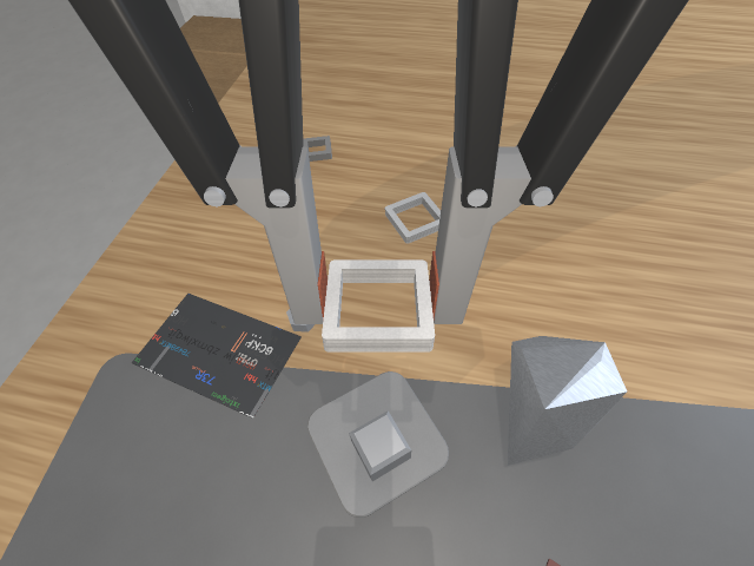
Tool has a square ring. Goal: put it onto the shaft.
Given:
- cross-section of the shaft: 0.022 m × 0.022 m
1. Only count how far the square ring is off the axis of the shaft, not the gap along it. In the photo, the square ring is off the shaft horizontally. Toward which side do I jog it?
The left side
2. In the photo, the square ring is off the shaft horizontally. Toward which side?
The right side
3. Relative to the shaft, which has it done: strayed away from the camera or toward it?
away
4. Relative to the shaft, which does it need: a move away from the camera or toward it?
toward
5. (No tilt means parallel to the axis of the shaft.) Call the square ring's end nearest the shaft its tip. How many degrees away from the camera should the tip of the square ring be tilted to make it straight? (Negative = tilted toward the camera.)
7°
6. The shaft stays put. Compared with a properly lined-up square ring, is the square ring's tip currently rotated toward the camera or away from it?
The tip is rotated 7° toward the camera.
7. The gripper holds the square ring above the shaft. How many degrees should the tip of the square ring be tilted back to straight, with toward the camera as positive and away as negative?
-7°
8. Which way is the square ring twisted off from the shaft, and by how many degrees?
Clockwise, 29°
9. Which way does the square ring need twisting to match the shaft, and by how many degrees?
Counterclockwise, 29°
